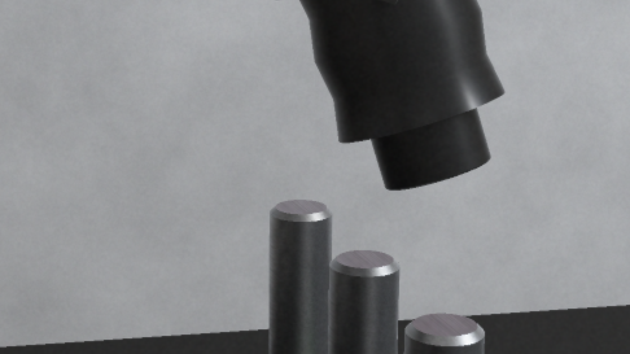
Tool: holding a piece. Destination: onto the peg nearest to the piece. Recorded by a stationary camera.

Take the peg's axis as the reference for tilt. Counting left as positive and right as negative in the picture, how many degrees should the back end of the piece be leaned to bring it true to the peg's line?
-18°
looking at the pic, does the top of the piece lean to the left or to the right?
left
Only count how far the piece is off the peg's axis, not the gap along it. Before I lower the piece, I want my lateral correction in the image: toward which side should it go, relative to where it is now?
The right.
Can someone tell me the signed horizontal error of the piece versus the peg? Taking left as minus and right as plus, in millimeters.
-2.1 mm
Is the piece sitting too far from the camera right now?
Yes
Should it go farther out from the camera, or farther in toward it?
Farther in toward the camera, 4.6 mm.
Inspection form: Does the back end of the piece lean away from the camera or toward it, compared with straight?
The back end leans 6° away from the camera.
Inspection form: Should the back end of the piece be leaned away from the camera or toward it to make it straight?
The back end should be leaned 6° toward the camera.
